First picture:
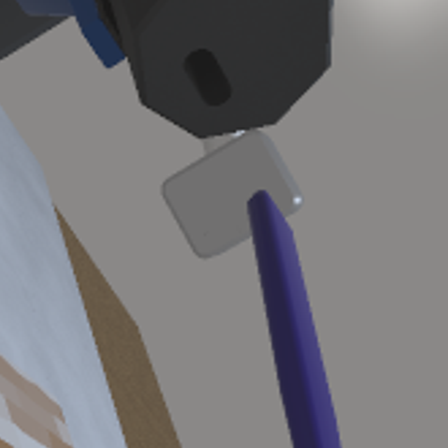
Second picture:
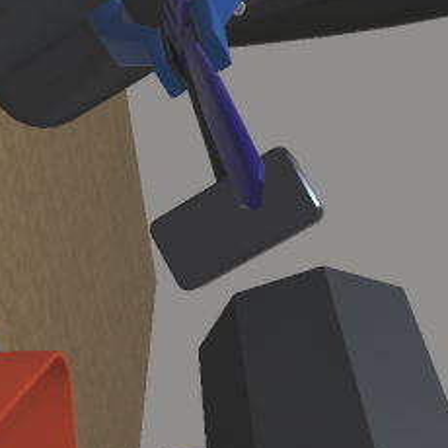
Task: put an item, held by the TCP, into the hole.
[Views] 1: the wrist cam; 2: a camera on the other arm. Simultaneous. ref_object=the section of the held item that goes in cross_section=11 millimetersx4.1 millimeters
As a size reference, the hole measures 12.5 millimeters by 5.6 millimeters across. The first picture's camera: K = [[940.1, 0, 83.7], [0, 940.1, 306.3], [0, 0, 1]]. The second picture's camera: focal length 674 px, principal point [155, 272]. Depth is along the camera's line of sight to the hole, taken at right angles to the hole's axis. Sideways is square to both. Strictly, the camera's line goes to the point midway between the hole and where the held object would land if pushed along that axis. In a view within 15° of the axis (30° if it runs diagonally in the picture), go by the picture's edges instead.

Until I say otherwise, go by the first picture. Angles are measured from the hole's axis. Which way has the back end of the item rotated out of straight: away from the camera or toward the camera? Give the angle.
Toward the camera, 5°

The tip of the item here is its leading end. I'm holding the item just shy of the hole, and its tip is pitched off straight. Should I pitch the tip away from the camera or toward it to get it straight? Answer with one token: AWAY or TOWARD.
TOWARD

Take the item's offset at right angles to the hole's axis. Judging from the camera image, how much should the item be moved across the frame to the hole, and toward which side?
0.9 mm toward the left

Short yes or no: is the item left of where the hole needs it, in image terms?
No

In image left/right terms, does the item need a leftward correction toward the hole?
Yes

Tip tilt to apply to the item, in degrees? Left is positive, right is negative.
+7°

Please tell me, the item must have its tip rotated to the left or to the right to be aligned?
To the left.

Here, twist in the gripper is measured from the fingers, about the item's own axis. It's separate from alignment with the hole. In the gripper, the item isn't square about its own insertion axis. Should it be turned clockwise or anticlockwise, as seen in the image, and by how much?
clockwise, 32°

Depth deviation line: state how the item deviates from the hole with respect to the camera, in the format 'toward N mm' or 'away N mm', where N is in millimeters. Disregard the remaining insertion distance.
away 9.7 mm

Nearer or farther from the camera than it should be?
farther
